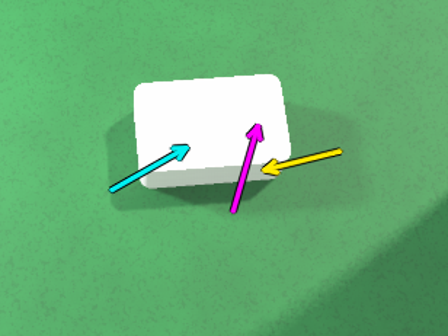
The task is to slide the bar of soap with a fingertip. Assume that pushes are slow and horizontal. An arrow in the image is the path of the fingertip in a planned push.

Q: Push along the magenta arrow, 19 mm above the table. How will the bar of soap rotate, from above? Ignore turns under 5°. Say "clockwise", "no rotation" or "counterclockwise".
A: counterclockwise
